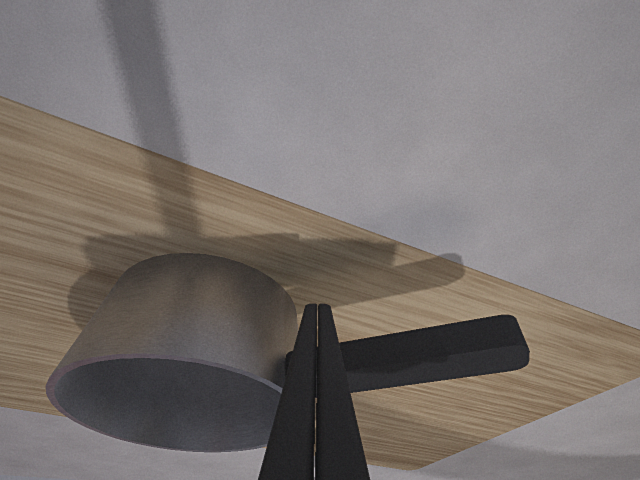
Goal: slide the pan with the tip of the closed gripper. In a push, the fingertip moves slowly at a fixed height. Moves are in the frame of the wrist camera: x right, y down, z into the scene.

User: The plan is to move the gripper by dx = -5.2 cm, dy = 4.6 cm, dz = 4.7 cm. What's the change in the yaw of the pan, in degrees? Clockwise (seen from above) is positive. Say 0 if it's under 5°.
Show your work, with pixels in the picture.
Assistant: The push goes from (317, 306) to (215, 381).
In the picture, it goes mostly left.
The center of mass is at (210, 346). Projected to the push's height, it's at (200, 387).
The push's line passes through the center of mass.
Pushing left, through the center of mass, slides it with almost no turn.
Answer: 0

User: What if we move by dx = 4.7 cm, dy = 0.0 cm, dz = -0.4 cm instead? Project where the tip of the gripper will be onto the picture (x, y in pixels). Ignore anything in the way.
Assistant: (446, 308)

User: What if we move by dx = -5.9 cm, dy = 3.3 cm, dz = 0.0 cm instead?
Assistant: (161, 395)
